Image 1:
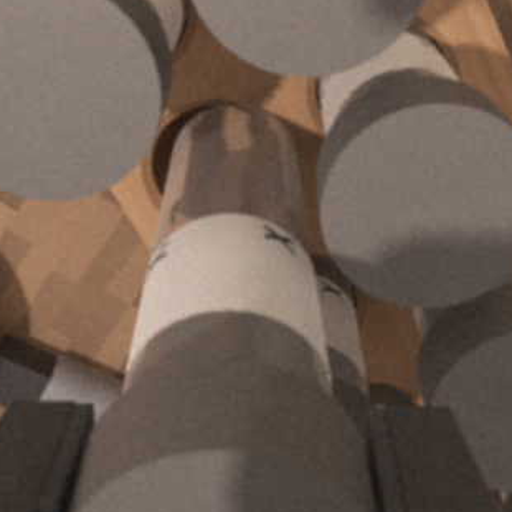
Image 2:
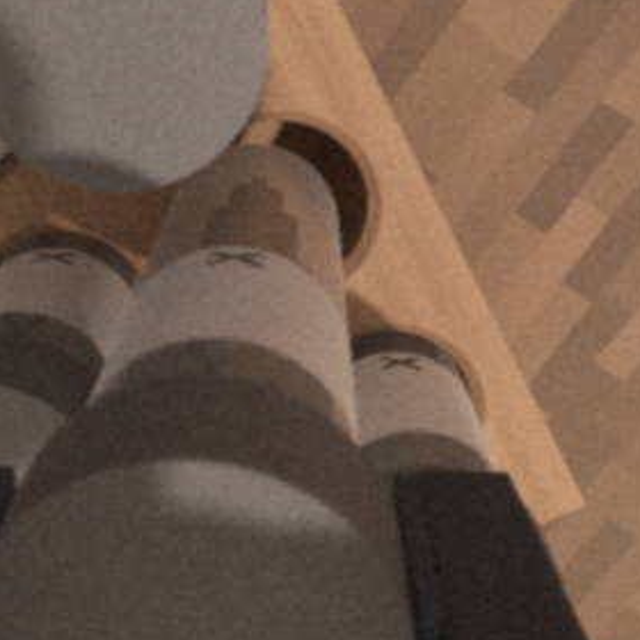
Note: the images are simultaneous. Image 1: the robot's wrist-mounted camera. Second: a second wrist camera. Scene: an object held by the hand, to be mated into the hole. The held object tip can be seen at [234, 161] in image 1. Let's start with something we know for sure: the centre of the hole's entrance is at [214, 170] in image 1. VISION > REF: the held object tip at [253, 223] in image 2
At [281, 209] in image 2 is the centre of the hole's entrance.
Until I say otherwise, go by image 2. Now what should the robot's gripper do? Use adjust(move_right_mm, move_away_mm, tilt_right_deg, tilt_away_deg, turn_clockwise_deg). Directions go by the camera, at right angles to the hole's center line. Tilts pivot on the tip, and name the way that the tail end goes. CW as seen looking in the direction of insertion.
adjust(4.4, -2.2, 2, 1, 0)
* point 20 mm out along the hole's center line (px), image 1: [207, 208]
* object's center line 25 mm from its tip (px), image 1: [233, 210]
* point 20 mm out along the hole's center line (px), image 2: [283, 248]
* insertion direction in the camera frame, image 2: [0.01, -0.26, 0.97]
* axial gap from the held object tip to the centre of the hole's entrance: 0.6 mm
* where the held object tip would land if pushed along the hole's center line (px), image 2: [253, 222]
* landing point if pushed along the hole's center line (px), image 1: [234, 160]
